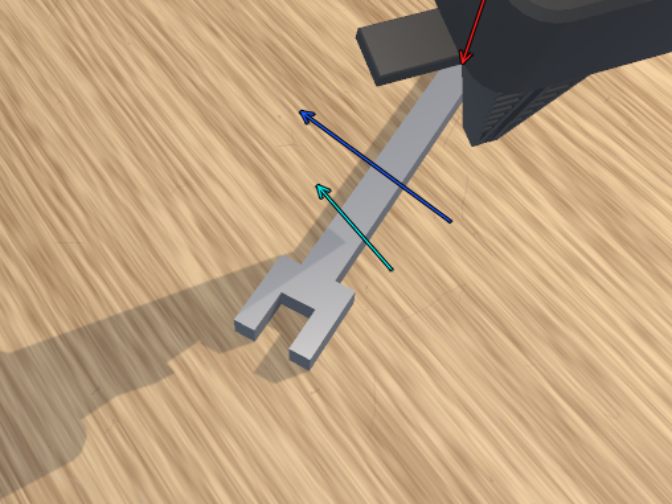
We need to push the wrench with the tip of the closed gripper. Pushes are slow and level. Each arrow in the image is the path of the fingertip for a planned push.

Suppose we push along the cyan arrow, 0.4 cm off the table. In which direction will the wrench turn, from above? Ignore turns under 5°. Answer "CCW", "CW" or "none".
CW
